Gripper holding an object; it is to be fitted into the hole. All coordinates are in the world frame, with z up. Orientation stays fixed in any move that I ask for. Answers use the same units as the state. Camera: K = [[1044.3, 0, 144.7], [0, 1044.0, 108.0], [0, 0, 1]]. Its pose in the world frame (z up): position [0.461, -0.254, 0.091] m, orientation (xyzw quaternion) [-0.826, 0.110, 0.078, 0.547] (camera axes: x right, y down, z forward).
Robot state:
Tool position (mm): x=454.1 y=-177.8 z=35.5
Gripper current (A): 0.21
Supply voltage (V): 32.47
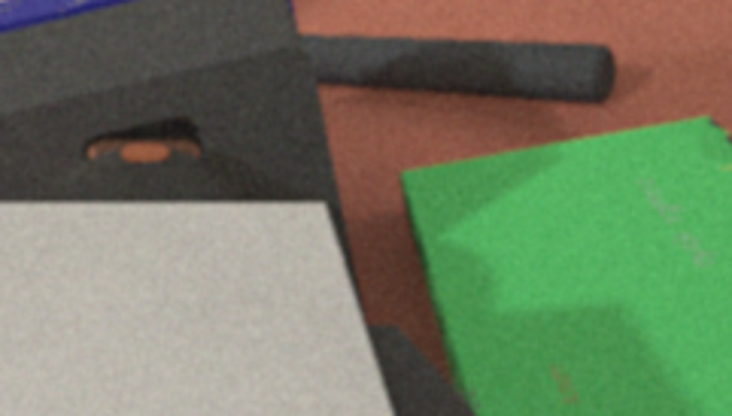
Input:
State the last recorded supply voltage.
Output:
32.47 V
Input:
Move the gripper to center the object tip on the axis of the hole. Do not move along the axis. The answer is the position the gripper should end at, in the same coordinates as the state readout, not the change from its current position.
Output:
x=454.1 y=-177.8 z=35.4
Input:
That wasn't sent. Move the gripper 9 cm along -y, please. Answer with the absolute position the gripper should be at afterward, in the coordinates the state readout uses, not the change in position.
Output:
x=454.1 y=-267.8 z=35.5
